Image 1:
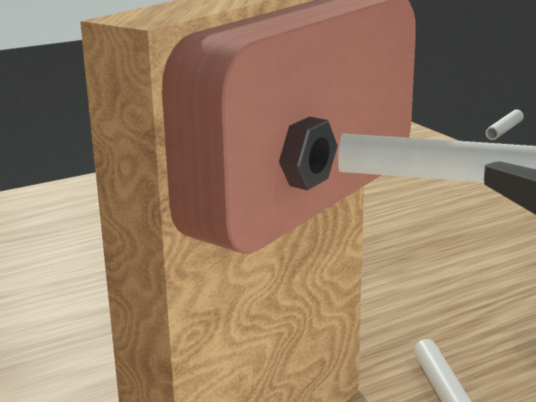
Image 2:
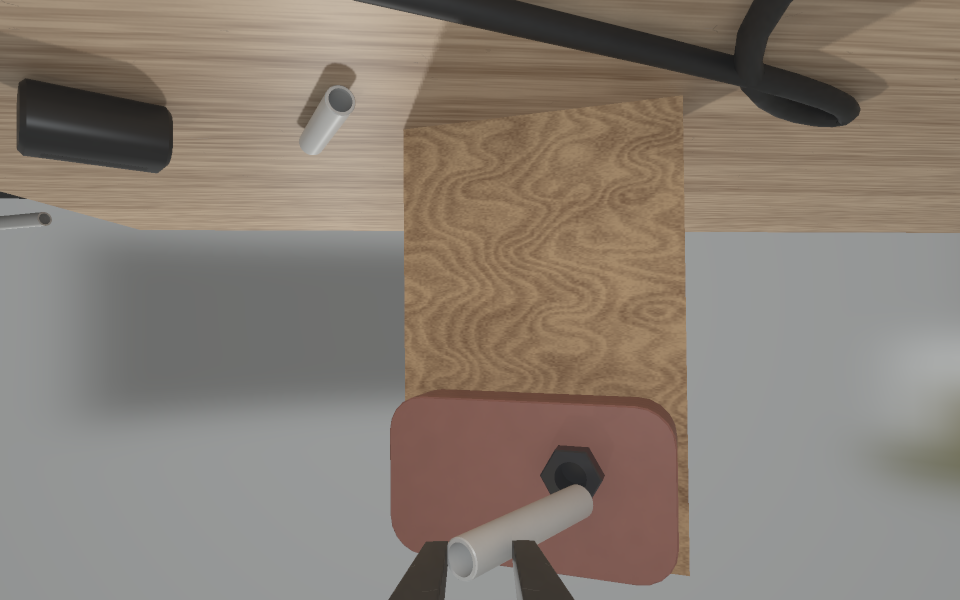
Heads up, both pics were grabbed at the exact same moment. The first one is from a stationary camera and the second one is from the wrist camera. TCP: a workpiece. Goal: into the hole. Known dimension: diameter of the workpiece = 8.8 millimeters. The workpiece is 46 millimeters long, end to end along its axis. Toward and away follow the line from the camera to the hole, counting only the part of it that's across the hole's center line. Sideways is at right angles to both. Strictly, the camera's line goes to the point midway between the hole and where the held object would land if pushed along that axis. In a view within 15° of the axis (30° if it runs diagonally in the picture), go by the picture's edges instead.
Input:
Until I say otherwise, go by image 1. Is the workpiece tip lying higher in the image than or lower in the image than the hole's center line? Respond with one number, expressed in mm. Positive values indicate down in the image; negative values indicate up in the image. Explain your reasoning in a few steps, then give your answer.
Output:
Tip at (341, 152), hole at (319, 155)
Gap along the axis ≈ 8.3 mm
Pushed straight in, it lands at (311, 146)
Its miss has a component of 7.4 px up in the image
Scale that way ≈ 4.22 px/mm
Offset = 7.4 / 4.22 = 1.8 mm
Answer: -1.8

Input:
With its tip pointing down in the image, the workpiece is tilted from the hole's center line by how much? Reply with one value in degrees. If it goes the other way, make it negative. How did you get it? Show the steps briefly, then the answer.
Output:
Tip at (341, 152)
30 mm back along its center line: (475, 162)
If it were straight, that would be at (463, 178)
The difference has a component of 19.2 px up in the image
At about 4.64 px/mm, that's 19.2 / 4.64 = 4.1 mm
Its tail end leans asin(4.1 / 30) = 8° that way, so its tip points down in the image
Answer: +8

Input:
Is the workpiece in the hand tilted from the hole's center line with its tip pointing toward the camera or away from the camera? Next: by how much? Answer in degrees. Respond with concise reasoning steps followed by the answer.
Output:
If it were straight, the workpiece would be seen about 61° from end-on
It's seen about 81° from end-on
Its tail end leans 81 - 61 = 20° away from the camera, so its tip points toward the camera
Answer: Toward, 20°

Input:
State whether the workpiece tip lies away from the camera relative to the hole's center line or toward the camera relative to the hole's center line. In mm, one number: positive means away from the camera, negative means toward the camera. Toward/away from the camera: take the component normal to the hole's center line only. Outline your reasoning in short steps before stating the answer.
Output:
Image 1: tip at (341, 152), hole at (319, 155)
Image 2: tip at (578, 501), hole at (570, 478)
Let g be the gap along the axis, d the offset away from image 1's camera, and s the offset downward in image 1
s ≈ -1.8 mm
In image 1 it looks 4.8 mm out along the axis: 0.86 g + 0.51 d = 4.8
In image 2 it looks 4.8 mm across the axis (right is positive): -0.99 d - 0.14 s = 4.8
Solving: g = 8.3 mm, d = -4.6 mm
Answer: -4.6
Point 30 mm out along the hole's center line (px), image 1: (433, 180)
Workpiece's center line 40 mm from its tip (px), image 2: (479, 550)
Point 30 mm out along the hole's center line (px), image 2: (547, 515)
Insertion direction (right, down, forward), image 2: [0.32, 0.01, 0.95]
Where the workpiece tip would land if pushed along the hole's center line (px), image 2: (583, 491)

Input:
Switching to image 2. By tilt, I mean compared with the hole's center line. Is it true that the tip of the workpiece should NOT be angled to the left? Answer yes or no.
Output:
no

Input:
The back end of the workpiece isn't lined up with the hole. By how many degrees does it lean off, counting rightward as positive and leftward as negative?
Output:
-19°
